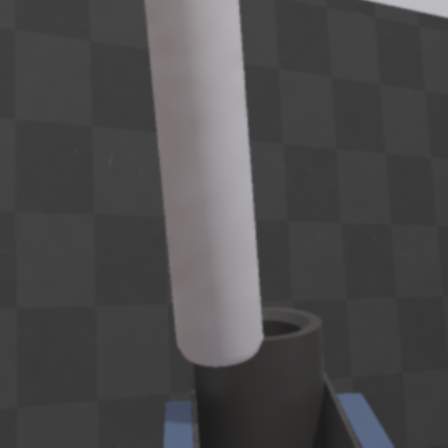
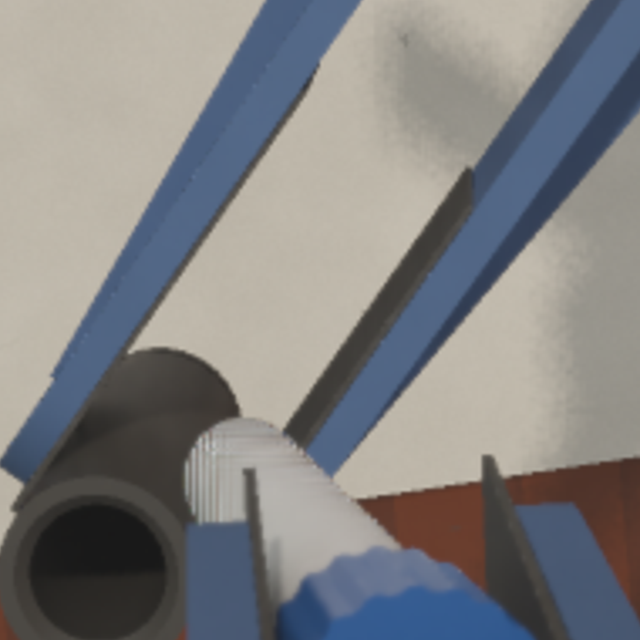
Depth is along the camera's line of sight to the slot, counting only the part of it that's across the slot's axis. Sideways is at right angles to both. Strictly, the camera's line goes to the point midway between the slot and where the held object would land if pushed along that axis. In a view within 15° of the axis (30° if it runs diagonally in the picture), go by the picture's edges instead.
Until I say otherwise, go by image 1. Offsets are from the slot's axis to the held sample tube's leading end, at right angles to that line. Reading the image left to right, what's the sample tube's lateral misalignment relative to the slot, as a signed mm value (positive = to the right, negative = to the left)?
-4 mm
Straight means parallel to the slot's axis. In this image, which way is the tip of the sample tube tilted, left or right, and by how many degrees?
Right, 2 degrees
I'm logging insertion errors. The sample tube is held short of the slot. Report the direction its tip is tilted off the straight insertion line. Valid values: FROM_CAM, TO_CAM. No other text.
FROM_CAM
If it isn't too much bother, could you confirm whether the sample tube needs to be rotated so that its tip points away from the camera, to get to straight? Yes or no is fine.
No
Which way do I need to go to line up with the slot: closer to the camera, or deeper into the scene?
Deeper into the scene.
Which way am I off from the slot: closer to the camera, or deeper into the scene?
Closer to the camera.
